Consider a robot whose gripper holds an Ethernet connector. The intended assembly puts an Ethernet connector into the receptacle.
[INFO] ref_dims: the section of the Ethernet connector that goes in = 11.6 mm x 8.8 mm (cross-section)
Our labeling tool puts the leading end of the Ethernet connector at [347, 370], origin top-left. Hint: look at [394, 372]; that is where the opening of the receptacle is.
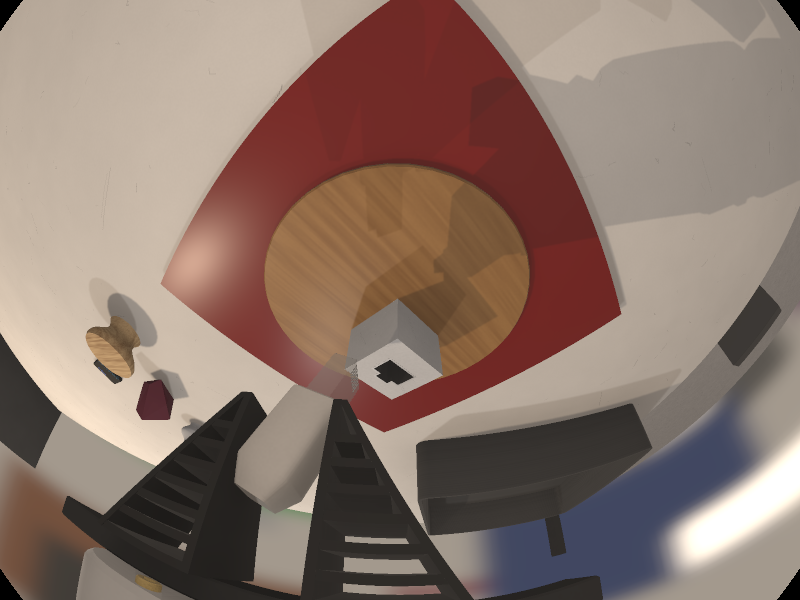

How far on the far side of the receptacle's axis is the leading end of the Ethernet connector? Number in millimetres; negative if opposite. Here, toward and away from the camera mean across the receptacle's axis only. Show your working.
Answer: Tip at [347, 370], receptacle at [394, 372]
Gap along the axis ≈ 10.3 mm
Pushed straight in, it lands at [351, 343]
Its miss has a component of 25.3 px nearer to the camera
Scale that way ≈ 2.01 px/mm
Offset = 25.3 / 2.01 = 12.6 mm
Answer: -12.6

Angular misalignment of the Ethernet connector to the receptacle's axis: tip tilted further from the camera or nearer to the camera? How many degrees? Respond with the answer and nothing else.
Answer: further, 4 degrees

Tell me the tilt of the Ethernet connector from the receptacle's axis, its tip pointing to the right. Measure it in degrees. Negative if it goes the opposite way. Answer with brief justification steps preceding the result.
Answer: Tip at [347, 370]
30 mm back along its center line: [287, 453]
If it were straight, that would be at [334, 471]
The difference has a component of 47.4 px to the left
At about 4.37 px/mm, that's 47.4 / 4.37 = 10.8 mm
Its back end leans asin(10.8 / 30) = 21° that way, so its tip points to the right
Answer: 21

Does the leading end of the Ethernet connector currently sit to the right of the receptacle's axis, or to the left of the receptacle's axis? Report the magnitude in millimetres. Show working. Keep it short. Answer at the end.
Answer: Tip at [347, 370], receptacle at [394, 372]
Gap along the axis ≈ 10.3 mm
Pushed straight in, it lands at [351, 343]
Its miss has a component of 44.5 px to the left
Scale that way ≈ 3.13 px/mm
Offset = 44.5 / 3.13 = 14.2 mm
Answer: left, 14.2 mm

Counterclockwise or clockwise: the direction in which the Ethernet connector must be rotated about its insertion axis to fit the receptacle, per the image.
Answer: counterclockwise

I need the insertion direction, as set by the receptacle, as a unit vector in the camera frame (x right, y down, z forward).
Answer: [0.00, -0.62, 0.79]

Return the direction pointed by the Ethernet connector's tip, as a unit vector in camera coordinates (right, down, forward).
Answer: [0.35, -0.49, 0.80]
